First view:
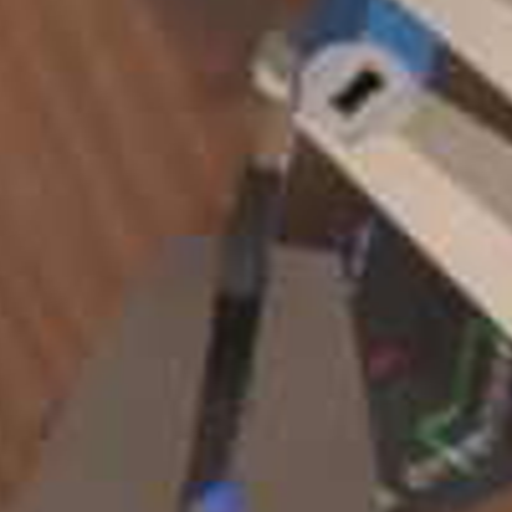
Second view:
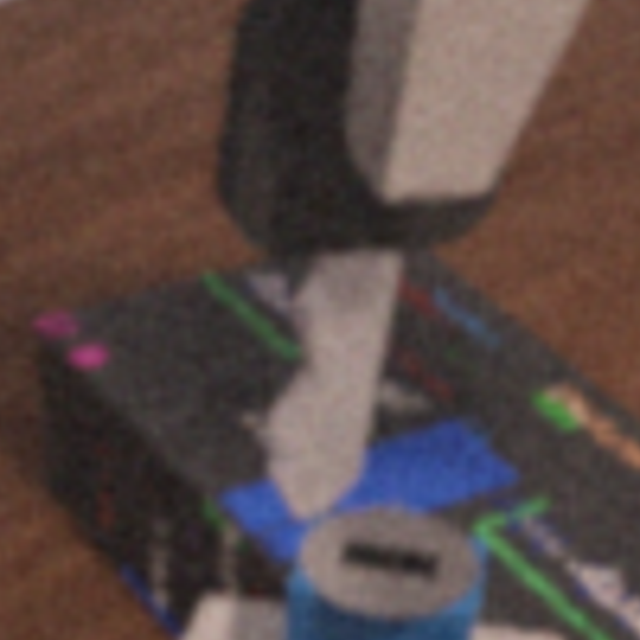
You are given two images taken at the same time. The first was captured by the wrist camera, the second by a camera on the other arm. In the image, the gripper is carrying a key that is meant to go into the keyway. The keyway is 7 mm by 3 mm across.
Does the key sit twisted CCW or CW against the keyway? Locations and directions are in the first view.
It sits twisted 31.4° CCW.
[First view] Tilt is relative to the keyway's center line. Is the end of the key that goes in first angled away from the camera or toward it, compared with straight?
away
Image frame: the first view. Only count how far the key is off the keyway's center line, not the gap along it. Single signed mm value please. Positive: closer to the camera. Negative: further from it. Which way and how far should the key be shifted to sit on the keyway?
4.4
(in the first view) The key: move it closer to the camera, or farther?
Closer
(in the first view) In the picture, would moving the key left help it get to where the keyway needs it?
No
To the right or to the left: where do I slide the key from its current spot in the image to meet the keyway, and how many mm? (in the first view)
To the right, 6.9 mm
